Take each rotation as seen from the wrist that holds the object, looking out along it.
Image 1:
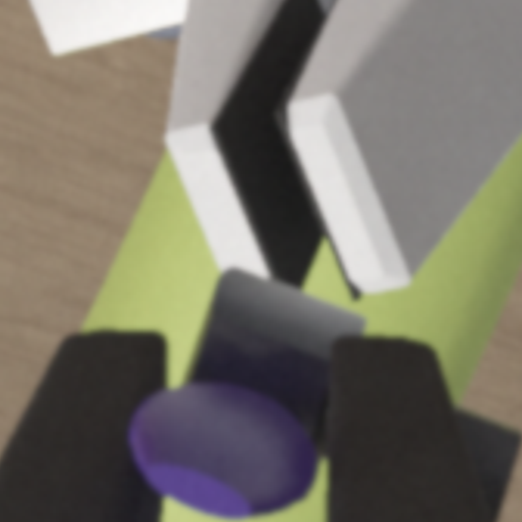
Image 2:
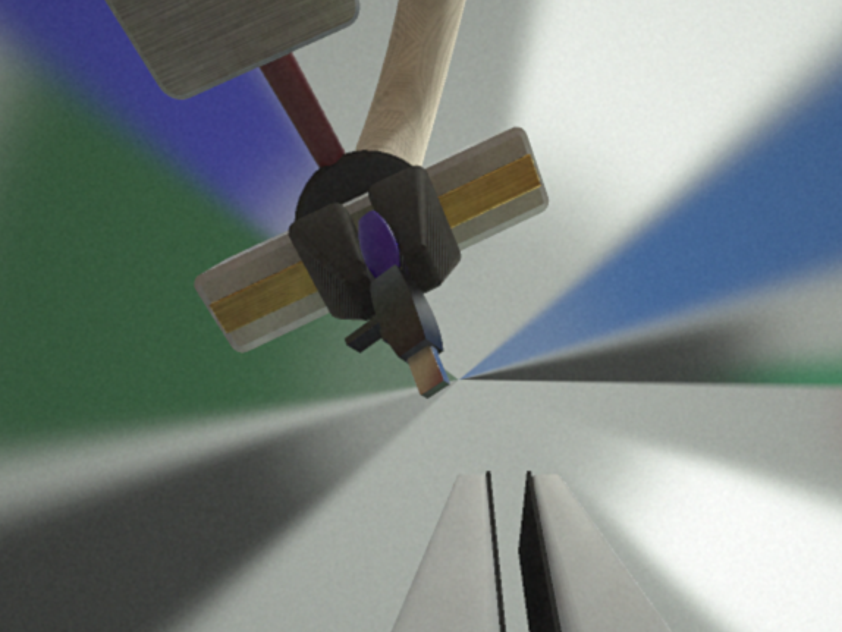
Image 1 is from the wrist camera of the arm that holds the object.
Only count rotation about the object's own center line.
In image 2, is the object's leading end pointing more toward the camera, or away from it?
Toward
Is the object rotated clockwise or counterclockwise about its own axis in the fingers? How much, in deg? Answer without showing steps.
Clockwise, 18°
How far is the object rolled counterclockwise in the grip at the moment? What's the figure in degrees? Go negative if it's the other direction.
-18
